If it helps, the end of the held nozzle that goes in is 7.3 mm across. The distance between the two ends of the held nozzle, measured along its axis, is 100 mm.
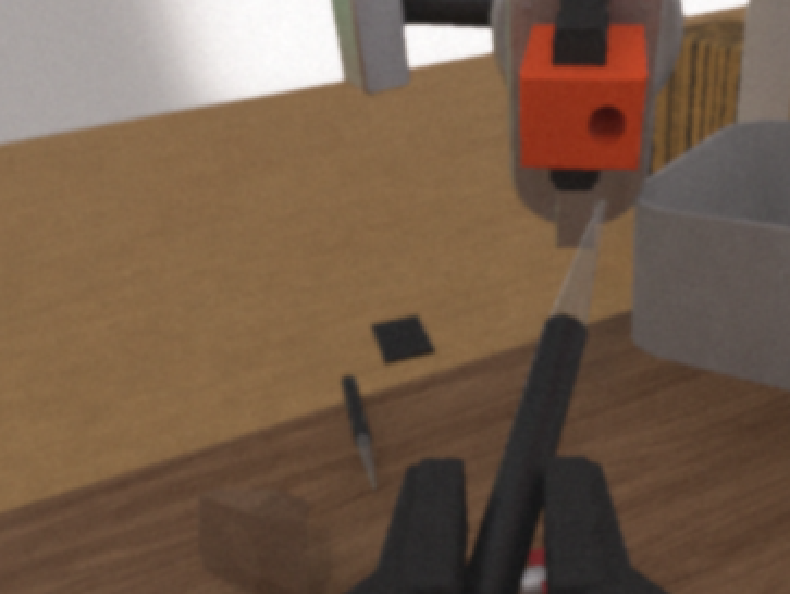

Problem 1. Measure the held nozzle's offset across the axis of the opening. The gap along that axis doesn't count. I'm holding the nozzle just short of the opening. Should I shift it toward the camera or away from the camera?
I should shift it away from the camera.
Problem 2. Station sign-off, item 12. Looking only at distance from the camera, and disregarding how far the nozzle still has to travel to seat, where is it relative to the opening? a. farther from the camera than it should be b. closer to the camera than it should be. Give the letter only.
b
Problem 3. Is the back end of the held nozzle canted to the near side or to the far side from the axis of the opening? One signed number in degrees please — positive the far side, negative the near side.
9.2
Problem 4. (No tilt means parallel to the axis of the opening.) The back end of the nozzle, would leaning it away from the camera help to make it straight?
No
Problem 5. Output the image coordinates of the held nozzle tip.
(602, 201)
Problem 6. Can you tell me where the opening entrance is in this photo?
(606, 125)
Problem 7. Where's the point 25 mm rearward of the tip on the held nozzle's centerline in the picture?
(580, 277)
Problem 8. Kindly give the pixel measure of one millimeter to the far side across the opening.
3.7
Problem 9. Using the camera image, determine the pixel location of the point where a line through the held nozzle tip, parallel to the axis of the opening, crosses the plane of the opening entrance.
(606, 92)
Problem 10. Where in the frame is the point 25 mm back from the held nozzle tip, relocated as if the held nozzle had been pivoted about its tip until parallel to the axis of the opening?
(600, 260)
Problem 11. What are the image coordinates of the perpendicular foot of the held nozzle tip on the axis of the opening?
(602, 239)
